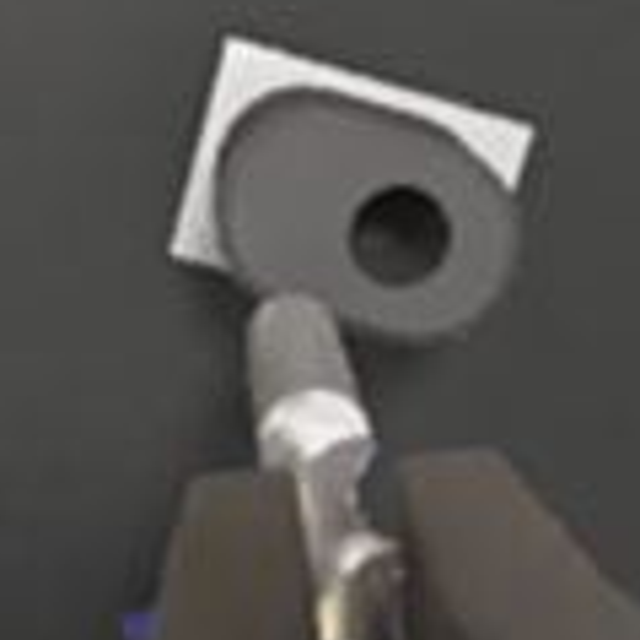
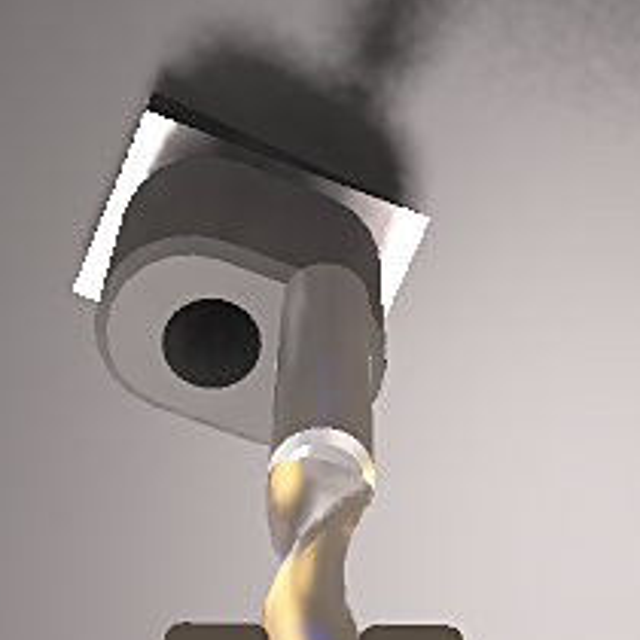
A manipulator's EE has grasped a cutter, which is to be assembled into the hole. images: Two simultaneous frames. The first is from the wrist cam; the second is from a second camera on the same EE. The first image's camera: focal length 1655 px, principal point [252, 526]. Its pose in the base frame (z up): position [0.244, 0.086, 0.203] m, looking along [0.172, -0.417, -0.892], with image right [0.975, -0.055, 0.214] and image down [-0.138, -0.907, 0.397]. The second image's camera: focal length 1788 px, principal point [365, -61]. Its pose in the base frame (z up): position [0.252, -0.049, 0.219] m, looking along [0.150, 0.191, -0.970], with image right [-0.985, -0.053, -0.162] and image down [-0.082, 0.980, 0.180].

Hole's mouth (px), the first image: [399, 237]
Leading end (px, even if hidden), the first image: [290, 336]
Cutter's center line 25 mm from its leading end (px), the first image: [306, 404]
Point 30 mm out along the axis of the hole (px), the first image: [435, 299]
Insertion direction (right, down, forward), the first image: [-0.03, -0.36, 0.93]
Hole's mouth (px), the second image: [211, 343]
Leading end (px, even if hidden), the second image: [325, 299]
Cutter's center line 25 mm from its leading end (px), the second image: [322, 412]
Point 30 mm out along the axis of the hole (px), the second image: [191, 486]
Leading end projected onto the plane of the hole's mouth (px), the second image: [325, 277]
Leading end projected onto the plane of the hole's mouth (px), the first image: [288, 323]
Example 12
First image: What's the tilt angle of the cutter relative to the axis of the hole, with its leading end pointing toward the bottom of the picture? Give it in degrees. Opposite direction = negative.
-1
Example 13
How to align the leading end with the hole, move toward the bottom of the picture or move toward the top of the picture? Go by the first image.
Up
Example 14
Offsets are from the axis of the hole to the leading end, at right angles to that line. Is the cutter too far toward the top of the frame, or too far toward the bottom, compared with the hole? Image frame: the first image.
Too far toward the bottom
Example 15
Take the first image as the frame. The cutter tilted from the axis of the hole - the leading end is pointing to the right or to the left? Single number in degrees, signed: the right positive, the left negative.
0
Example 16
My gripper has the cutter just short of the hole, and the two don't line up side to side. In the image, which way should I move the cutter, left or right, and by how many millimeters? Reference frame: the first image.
Right, 12.3 mm
